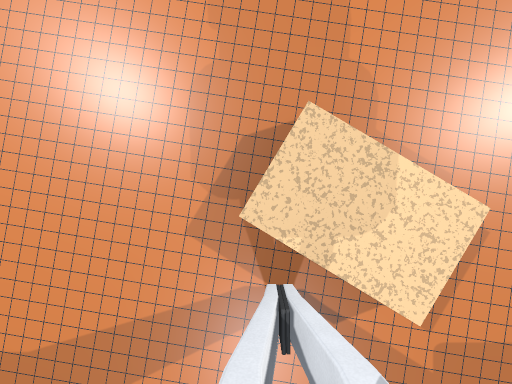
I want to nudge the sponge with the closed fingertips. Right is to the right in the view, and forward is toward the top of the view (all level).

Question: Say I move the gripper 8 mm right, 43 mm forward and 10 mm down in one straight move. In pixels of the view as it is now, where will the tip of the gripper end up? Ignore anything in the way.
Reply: [292, 218]

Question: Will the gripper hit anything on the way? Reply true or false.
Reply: true
